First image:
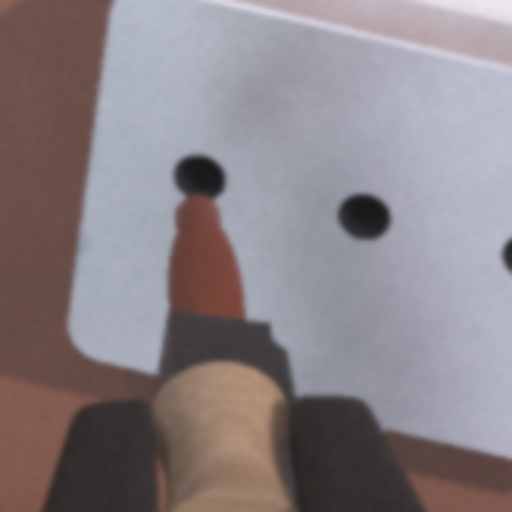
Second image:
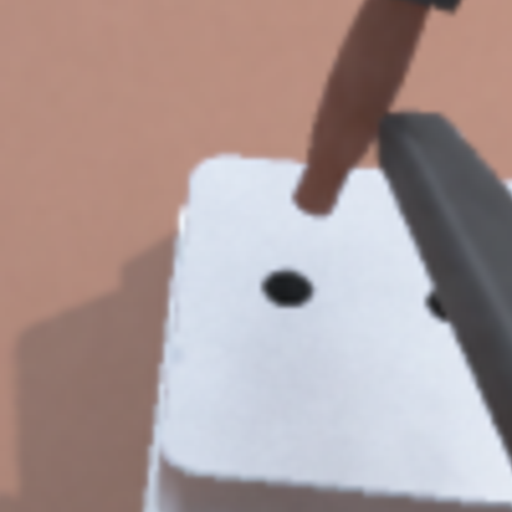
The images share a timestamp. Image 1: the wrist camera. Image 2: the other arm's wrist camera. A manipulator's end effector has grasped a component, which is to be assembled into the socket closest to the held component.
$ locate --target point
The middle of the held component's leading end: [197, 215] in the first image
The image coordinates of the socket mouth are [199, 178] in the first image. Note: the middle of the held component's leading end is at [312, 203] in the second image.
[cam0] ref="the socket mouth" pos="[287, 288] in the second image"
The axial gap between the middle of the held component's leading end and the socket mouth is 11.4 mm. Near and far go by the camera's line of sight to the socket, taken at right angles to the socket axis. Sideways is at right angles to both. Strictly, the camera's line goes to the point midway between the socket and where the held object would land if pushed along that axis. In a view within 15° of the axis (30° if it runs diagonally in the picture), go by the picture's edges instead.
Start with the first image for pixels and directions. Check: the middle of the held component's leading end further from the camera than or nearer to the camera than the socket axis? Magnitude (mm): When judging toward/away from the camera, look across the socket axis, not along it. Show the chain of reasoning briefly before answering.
The first image: leading end at [197, 215], socket at [199, 178]
The second image: leading end at [312, 203], socket at [287, 288]
Let g be the gap along the axis, d the offset away from the first image's camera, and s the offset to the right in the first image
s ≈ 1.2 mm
In the first image it looks 3.6 mm out along the axis: 0.51 g + 0.86 d = 3.6
In the second image it looks 9.5 mm out along the axis: 0.69 g - 0.72 d - 0.1 s = 9.5
Solving: g = 11.3 mm, d = -2.5 mm
Answer: Nearer, 2.5 mm
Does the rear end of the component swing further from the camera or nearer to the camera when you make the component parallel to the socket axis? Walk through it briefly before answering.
Leading end at [197, 215]
50 mm back along its center line: [224, 469]
If it were straight, that would be at [84, 499]
The difference has a component of 67.6 px nearer to the camera
At about 9.24 px/mm, that's 67.6 / 9.24 = 7.3 mm
Its rear end leans asin(7.3 / 50) = 8° that way, so its leading end points further from the camera
Answer: Further
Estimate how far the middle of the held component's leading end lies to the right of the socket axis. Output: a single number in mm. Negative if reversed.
1.2
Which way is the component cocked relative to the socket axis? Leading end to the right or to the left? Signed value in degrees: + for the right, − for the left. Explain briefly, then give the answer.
Leading end at [197, 215]
50 mm back along its center line: [224, 469]
If it were straight, that would be at [84, 499]
The difference has a component of 117.2 px to the right
At about 11.79 px/mm, that's 117.2 / 11.79 = 9.9 mm
Its rear end leans asin(9.9 / 50) = 11° that way, so its leading end points to the left
Answer: -11
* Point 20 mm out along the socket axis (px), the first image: [161, 271]
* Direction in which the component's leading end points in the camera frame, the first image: [-0.11, -0.51, 0.85]
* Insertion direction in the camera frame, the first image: [0.13, -0.57, 0.81]
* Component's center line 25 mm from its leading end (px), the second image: [390, 20]
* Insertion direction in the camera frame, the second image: [-0.02, 0.73, 0.68]
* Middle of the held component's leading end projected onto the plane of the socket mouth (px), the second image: [303, 275]
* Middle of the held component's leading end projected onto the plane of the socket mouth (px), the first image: [217, 163]
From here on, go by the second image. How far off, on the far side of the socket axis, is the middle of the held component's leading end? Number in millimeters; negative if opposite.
2.4
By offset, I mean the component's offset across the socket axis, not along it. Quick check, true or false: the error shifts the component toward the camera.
False
